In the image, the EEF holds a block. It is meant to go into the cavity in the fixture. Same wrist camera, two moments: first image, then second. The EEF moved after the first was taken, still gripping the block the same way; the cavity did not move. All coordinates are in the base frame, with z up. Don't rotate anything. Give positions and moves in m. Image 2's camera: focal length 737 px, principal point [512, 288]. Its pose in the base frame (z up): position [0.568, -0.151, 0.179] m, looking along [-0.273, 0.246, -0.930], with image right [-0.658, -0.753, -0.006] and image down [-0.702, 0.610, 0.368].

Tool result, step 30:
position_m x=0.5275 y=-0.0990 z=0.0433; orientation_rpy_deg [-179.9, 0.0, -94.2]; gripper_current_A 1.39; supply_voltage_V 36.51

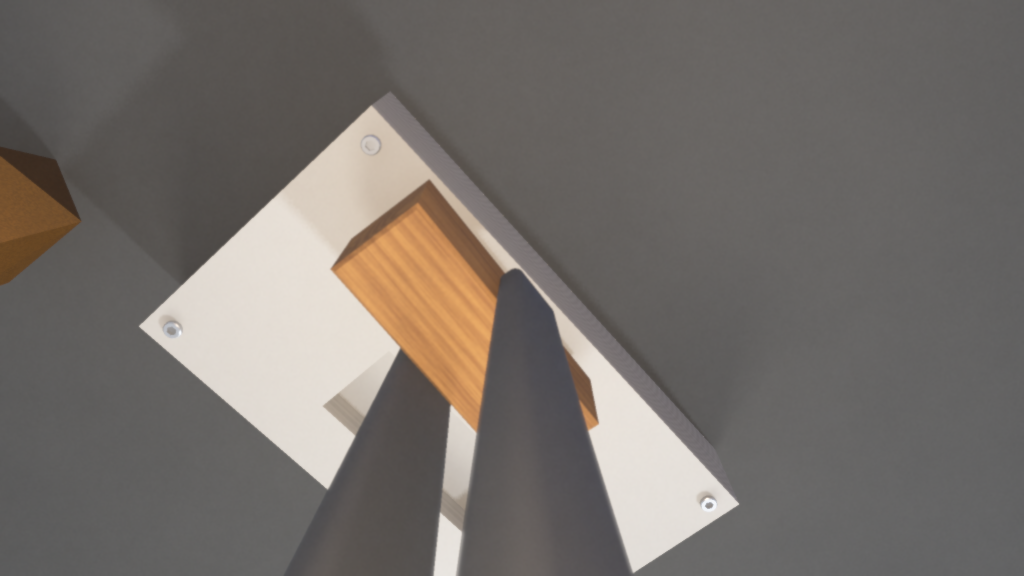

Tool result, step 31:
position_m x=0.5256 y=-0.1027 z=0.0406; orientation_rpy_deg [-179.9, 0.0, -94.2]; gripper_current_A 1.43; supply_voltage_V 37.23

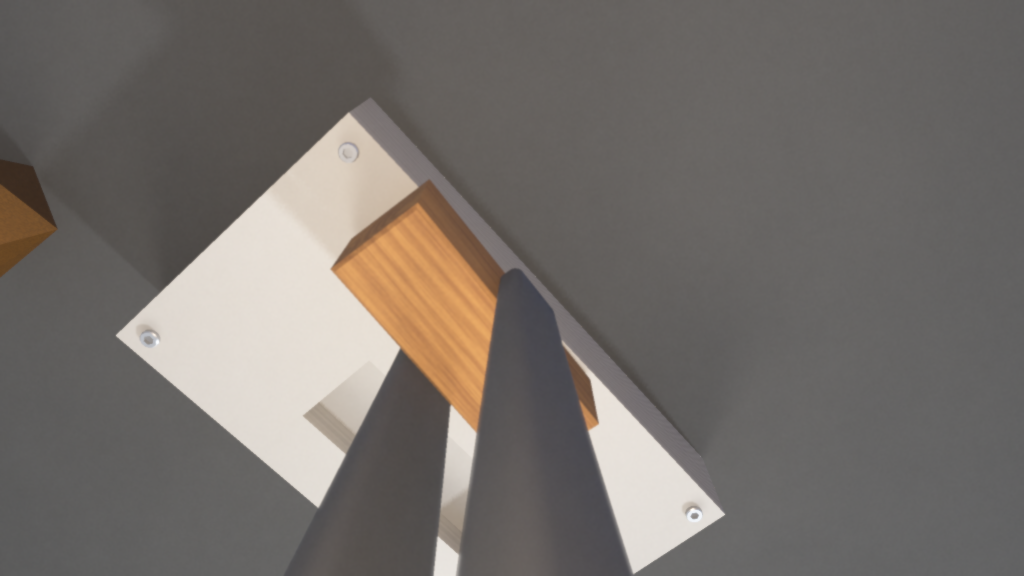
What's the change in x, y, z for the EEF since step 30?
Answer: x=-0.0019 y=-0.0037 z=-0.0027
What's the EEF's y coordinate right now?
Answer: -0.1027
